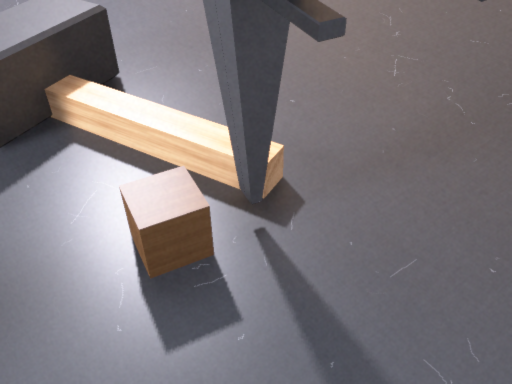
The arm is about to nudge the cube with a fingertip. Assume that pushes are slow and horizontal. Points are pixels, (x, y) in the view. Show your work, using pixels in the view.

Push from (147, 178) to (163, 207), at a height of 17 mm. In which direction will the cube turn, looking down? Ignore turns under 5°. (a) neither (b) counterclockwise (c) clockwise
Center of mass: (167, 220)
Looking along the push, its line passes 1 mm left of the center of mass.
That leaves almost no lever to turn it.
Answer: a
